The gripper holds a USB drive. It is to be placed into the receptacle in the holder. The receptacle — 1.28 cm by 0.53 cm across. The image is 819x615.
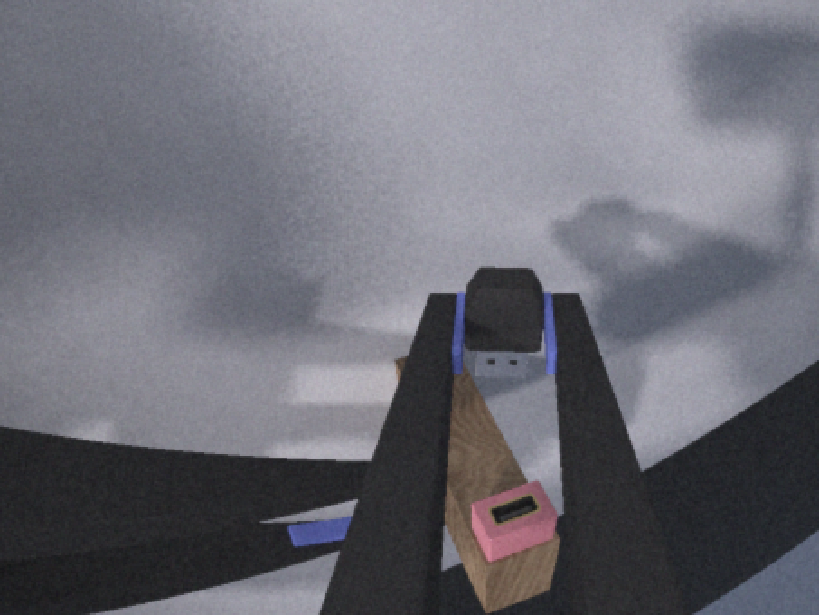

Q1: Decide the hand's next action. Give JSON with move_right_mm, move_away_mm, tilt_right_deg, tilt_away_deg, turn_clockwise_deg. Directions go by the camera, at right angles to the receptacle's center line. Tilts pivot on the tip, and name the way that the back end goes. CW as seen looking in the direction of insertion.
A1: {"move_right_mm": 5.2, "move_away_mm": -14.0, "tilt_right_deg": -1, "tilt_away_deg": -1, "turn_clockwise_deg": -24}
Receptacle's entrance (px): (514, 509)
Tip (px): (501, 370)
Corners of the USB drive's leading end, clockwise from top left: (477, 363), (525, 364), (526, 378), (476, 377)
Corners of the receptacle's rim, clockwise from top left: (489, 509), (531, 494), (539, 509), (497, 524)
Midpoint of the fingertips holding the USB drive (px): (504, 302)
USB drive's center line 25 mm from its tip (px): (505, 295)
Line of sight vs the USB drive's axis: 42°
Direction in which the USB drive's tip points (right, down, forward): [-0.04, 0.85, 0.53]
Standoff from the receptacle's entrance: 44.5 mm
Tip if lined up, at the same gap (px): (521, 417)
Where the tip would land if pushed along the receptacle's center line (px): (498, 468)
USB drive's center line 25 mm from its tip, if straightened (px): (503, 296)
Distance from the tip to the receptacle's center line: 15.0 mm
